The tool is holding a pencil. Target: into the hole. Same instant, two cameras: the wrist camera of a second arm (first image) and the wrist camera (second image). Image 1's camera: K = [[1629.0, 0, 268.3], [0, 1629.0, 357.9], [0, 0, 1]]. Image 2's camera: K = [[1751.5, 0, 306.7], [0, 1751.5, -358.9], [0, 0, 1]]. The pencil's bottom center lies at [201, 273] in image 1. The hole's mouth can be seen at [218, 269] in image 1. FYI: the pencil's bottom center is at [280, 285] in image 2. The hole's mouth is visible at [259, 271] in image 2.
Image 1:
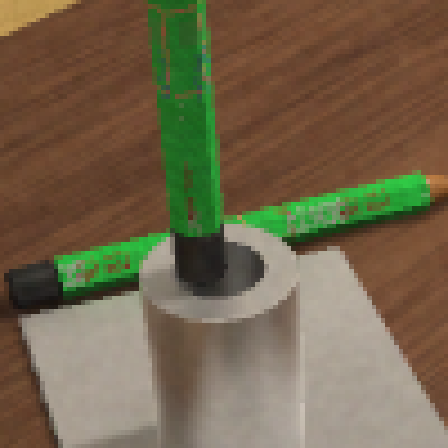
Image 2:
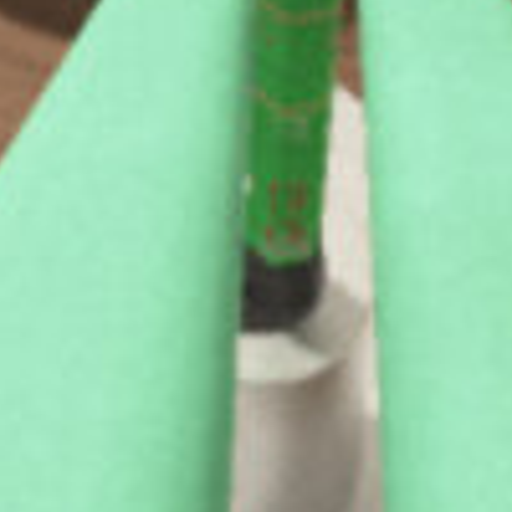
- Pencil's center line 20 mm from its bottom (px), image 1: [191, 169]
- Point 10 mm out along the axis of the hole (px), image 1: [215, 218]
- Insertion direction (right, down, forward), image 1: [0.04, 0.76, 0.65]
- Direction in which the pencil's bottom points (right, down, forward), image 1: [0.05, 0.75, 0.66]
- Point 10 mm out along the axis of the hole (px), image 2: [259, 218]
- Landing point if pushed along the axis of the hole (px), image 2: [280, 286]
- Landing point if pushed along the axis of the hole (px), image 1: [201, 274]
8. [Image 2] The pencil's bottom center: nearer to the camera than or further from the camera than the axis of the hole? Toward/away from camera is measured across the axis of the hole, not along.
Nearer
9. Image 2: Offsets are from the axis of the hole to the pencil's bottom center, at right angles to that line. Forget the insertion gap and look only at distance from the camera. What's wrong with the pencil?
Too close to the camera.
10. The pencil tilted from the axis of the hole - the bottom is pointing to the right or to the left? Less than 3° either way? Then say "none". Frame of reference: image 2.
none
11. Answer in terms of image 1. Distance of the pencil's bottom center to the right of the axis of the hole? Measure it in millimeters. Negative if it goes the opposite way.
-3
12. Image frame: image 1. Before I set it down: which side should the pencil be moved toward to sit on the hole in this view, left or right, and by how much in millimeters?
Right, 3 millimeters
